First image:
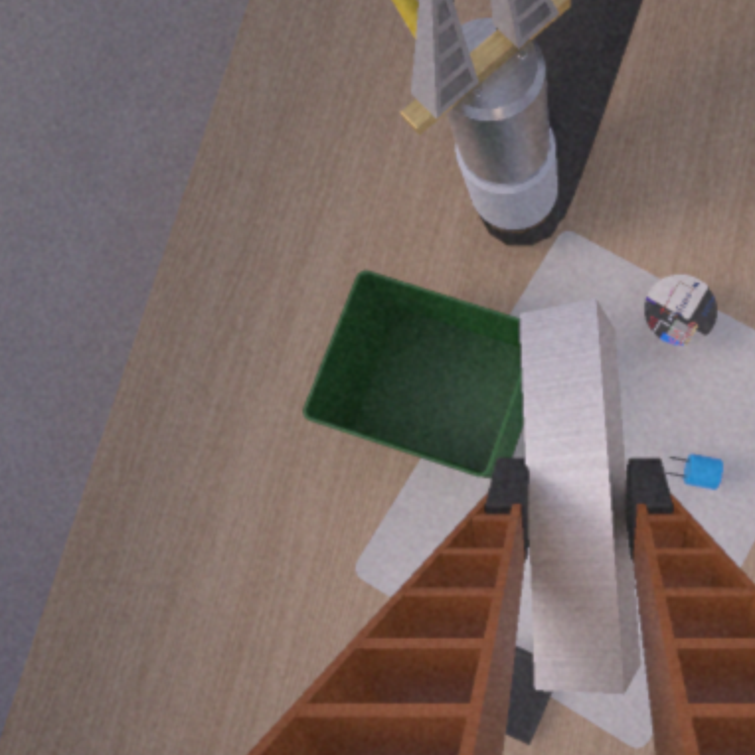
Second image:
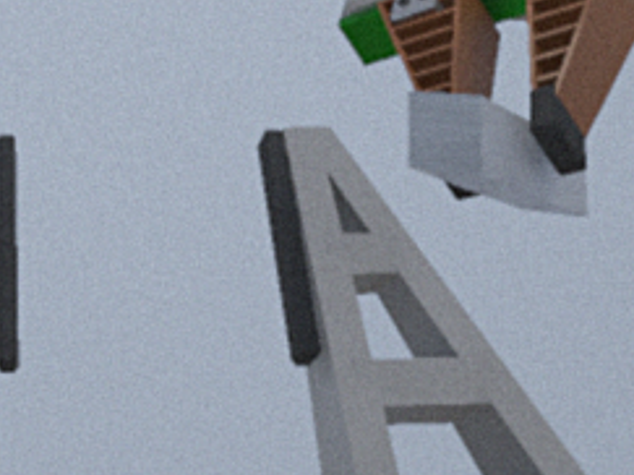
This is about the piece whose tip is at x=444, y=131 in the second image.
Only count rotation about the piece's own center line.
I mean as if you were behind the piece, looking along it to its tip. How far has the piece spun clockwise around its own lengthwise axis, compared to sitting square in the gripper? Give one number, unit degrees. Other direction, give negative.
-17.6
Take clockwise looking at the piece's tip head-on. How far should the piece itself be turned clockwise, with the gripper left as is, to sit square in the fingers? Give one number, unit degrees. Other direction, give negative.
-17.6
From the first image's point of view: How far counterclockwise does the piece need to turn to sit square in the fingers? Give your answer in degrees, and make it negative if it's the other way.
-17.6
